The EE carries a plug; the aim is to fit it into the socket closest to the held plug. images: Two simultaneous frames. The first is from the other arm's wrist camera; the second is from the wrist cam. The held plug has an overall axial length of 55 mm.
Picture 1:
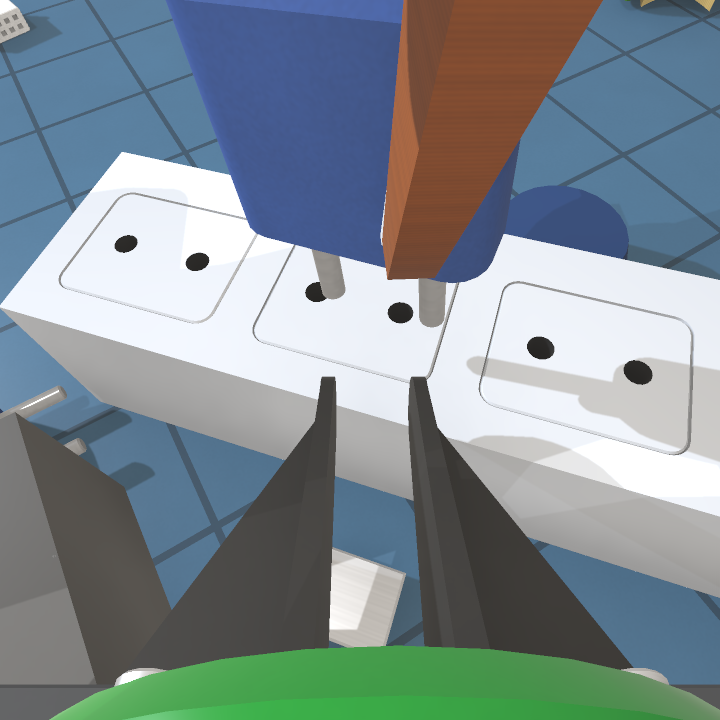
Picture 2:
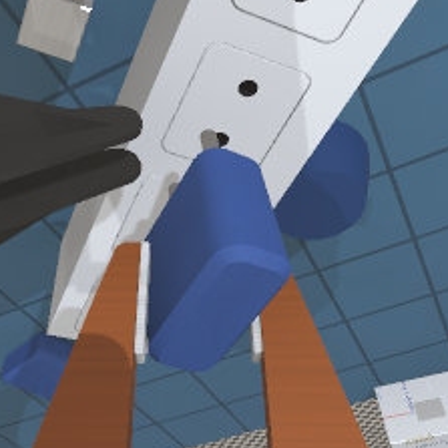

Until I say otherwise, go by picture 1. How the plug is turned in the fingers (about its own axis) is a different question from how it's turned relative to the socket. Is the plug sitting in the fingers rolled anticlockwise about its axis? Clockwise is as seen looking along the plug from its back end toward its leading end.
No
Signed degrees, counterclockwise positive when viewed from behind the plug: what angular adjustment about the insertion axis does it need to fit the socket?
+5.1
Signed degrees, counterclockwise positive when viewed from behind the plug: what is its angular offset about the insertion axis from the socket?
-5.1
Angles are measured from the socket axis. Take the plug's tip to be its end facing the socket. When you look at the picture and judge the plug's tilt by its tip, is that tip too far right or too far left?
The tip is too far right.
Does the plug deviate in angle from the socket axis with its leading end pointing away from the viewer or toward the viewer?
Toward
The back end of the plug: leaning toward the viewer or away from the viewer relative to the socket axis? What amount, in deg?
Away, 3.2°
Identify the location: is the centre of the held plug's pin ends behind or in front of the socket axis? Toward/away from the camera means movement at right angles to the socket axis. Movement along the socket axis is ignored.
In front
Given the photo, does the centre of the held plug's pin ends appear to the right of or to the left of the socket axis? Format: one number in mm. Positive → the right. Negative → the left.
4.6
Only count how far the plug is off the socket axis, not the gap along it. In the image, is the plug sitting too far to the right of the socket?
Yes
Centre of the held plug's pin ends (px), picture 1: (381, 305)
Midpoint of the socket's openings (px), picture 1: (358, 302)
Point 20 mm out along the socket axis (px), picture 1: (354, 238)
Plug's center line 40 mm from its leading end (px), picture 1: (358, 92)
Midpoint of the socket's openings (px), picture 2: (233, 115)
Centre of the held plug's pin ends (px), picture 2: (191, 162)
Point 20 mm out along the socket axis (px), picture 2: (240, 159)
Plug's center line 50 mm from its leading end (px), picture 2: (214, 303)
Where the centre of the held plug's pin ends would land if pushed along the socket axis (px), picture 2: (189, 127)
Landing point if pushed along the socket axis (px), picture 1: (381, 350)
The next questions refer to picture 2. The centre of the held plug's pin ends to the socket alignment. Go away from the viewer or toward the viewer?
Toward
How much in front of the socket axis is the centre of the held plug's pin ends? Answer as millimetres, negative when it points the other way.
-2.5
